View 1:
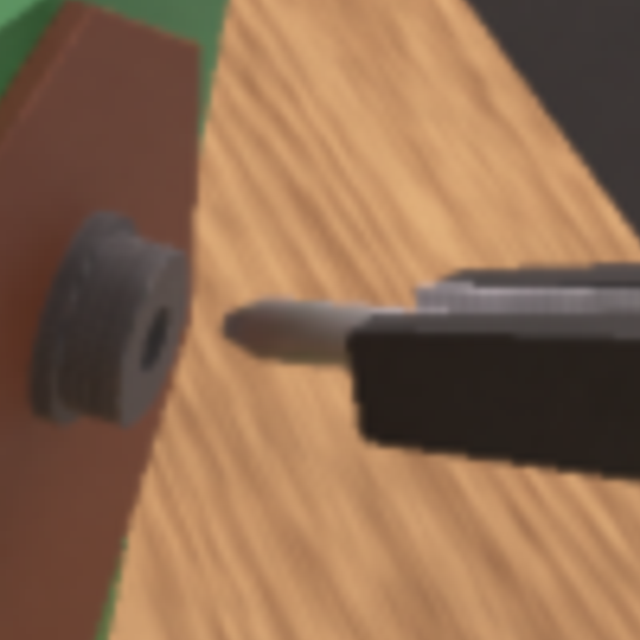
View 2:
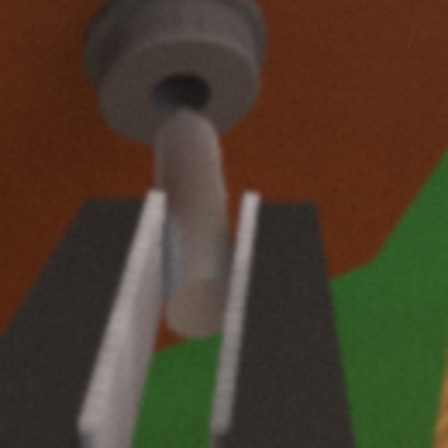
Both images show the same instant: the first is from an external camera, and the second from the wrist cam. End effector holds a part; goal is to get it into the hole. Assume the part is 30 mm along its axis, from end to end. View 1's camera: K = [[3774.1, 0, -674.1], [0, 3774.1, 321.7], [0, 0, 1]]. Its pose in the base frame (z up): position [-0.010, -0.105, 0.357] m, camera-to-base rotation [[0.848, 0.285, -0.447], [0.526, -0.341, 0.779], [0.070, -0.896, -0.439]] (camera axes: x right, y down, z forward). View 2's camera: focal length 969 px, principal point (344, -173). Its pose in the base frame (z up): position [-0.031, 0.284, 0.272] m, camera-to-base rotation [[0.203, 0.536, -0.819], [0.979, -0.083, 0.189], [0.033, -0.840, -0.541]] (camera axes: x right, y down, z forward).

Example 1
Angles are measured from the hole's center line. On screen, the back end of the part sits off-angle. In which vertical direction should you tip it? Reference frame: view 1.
Down

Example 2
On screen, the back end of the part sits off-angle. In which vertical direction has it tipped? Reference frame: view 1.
Up

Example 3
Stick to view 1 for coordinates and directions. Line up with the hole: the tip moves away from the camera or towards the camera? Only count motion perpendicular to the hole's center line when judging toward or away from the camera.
Away

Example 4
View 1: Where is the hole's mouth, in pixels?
(155, 340)

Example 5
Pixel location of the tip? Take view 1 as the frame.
(226, 325)

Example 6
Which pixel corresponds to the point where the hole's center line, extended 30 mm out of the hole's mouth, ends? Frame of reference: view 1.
(409, 417)

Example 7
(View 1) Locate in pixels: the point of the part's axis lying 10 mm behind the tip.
(312, 333)

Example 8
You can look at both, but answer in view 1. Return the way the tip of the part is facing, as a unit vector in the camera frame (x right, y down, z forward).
[-0.85, -0.09, 0.52]

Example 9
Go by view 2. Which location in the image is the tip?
(183, 118)

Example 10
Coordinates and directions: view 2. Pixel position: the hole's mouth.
(180, 95)

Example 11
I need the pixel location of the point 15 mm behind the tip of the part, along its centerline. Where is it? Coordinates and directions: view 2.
(192, 202)

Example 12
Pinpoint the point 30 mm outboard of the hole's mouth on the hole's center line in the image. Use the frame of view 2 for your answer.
(198, 305)

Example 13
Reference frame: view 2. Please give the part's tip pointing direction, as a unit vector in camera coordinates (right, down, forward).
[-0.22, -0.35, 0.91]

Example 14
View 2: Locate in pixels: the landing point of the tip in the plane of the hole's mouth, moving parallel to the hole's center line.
(179, 72)

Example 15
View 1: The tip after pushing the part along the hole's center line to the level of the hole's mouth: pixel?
(161, 306)

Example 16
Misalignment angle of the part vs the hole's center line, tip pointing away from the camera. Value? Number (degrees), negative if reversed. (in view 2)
11.9

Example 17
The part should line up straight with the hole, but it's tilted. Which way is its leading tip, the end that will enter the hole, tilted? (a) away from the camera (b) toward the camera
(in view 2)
a
